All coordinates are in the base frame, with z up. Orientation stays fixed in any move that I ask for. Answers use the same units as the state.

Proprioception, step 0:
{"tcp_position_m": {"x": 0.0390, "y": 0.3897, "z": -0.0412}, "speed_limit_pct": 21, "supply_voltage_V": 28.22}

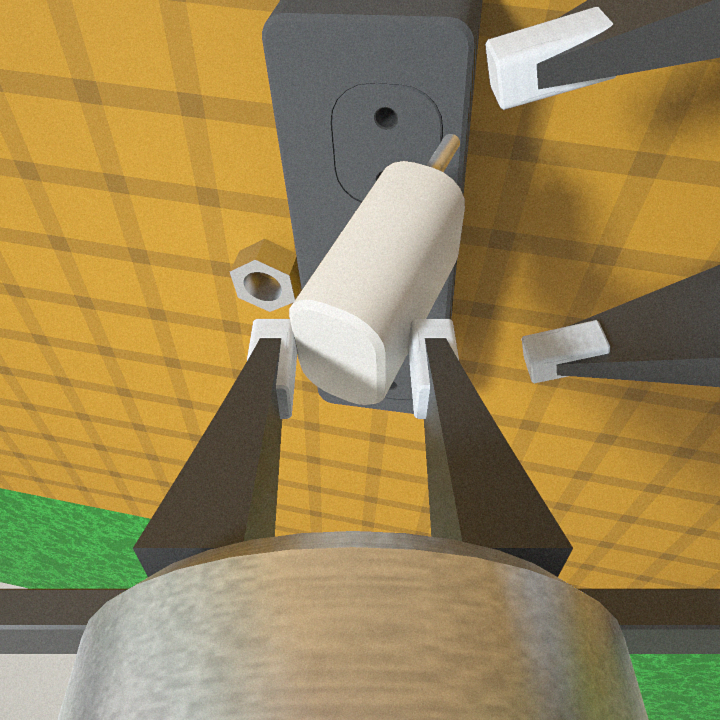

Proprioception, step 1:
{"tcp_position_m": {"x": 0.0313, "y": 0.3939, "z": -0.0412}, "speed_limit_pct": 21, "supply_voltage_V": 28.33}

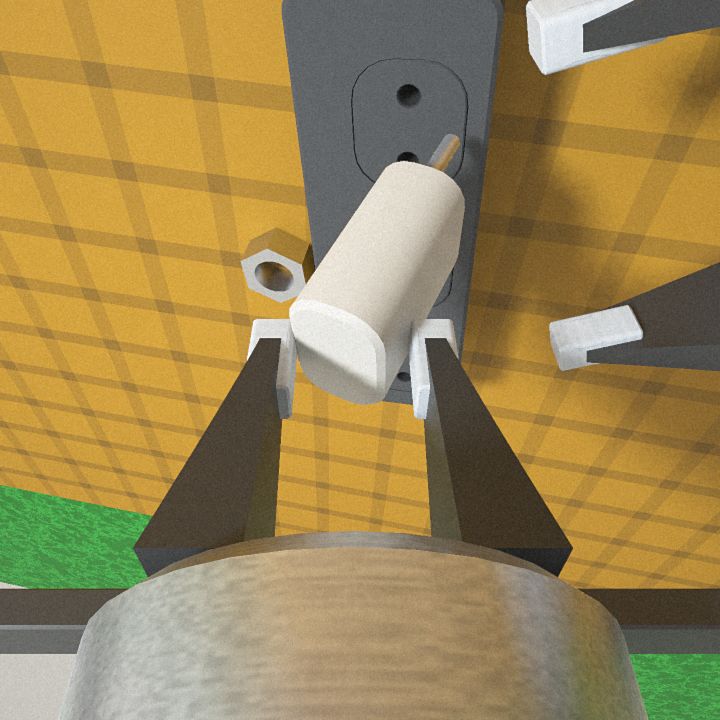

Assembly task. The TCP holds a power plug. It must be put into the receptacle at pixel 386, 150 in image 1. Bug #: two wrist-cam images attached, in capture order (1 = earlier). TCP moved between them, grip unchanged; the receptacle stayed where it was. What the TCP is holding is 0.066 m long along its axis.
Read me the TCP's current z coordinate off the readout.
-0.0412 m
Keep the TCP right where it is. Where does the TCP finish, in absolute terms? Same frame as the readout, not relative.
{"x": 0.0313, "y": 0.3939, "z": -0.0412}
